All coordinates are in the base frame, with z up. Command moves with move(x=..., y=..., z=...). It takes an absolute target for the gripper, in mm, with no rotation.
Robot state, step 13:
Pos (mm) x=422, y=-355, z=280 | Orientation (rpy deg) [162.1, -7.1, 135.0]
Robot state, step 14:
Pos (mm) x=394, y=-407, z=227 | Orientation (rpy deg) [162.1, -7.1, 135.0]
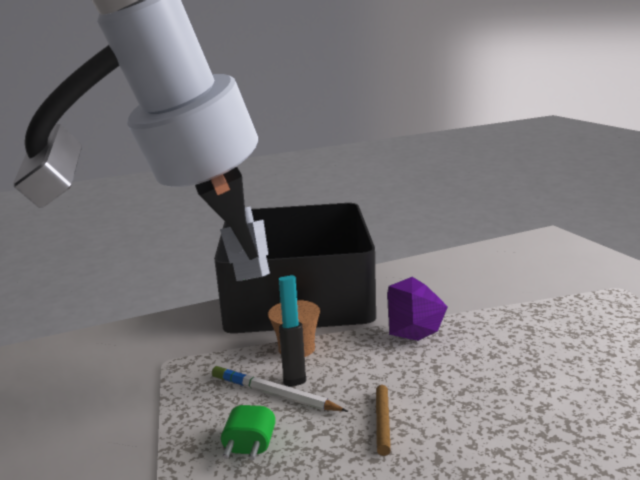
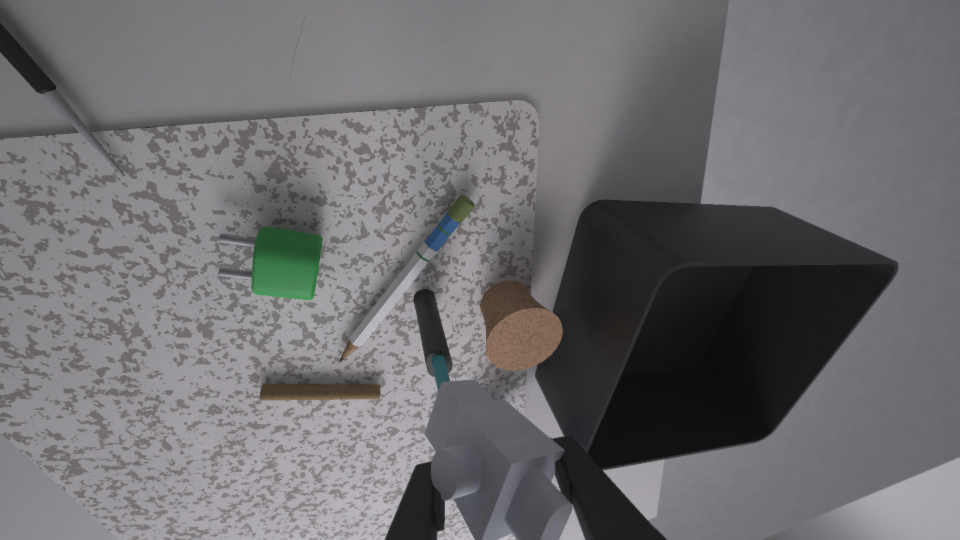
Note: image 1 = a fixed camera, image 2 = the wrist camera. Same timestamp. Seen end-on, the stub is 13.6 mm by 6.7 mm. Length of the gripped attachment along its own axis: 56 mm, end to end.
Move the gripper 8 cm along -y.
move(x=394, y=-487, z=227)
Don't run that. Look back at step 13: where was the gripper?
x=422, y=-355, z=280
